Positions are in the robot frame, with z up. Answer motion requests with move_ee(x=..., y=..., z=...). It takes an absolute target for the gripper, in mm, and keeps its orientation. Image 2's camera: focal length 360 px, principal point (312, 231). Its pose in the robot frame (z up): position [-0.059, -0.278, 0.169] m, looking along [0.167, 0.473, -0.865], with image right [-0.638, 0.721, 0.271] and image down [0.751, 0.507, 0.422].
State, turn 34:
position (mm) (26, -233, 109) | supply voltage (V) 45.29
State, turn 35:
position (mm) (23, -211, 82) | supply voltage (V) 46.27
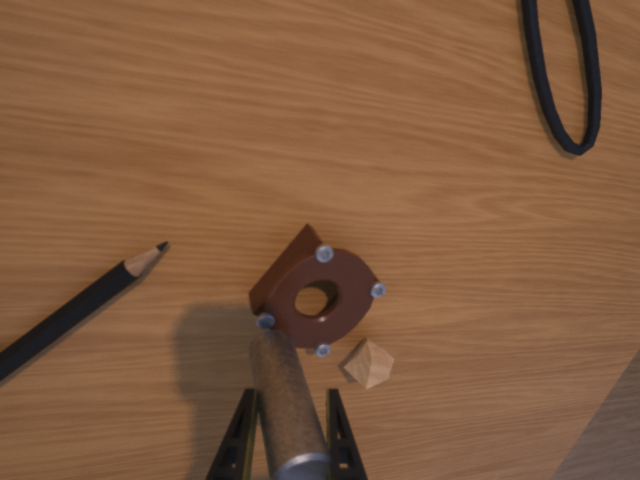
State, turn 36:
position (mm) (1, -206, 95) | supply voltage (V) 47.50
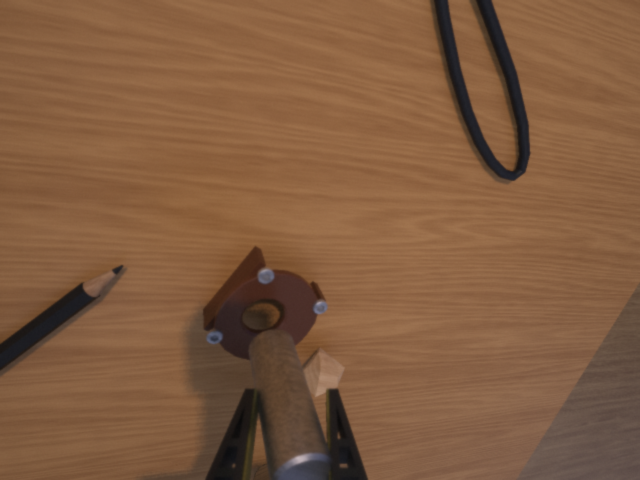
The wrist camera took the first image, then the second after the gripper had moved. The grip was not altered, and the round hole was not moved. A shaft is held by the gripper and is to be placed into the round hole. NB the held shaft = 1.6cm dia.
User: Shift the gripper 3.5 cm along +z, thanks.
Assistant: move_ee(x=1, y=-206, z=130)

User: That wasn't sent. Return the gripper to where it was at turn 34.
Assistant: move_ee(x=26, y=-233, z=109)
